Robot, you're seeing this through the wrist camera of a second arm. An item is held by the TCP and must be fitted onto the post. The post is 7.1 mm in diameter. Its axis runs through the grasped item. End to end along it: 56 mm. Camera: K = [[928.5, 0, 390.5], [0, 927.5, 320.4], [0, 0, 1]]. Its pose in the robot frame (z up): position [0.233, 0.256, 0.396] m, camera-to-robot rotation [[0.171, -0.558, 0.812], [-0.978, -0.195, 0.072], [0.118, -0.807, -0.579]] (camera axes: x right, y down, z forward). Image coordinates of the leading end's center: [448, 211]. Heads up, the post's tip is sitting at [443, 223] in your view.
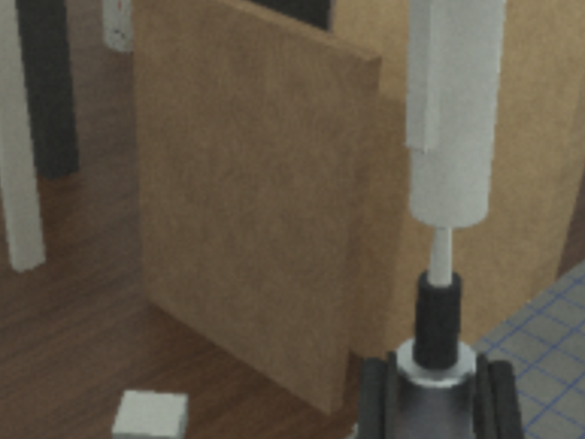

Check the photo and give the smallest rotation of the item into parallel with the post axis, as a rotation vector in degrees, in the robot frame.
[0, 0, 0]
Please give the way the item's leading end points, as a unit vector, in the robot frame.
[0.00, -0.10, -0.99]
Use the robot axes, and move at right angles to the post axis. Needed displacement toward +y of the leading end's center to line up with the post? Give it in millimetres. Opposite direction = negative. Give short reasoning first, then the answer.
Move to the right ≈ -0.6 mm, along [0.10, -0.99, 0.10]
Move away from the viewer ≈ 0.1 mm, along [1.00, 0.10, -0.01]
y: -0.6 × -0.99 + 0.1 × 0.1 = 0.6 mm
Final answer: 0.6
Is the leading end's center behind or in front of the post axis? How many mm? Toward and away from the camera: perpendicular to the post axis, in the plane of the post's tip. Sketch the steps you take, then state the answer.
Leading end at [448, 211], post at [443, 223]
Gap along the axis ≈ 2.0 mm
Pushed straight on, it lands at [447, 223]
Its miss has a component of 0.5 px toward the viewer
Scale that way ≈ 3.52 px/mm
Offset = 0.5 / 3.52 = 0.1 mm
Final answer: 0.1 mm in front
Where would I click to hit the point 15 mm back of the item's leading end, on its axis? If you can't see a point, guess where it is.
[454, 105]
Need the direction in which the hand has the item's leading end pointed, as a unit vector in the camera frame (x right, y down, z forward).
[-0.02, 0.82, 0.57]
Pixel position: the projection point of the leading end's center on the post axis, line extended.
[443, 210]
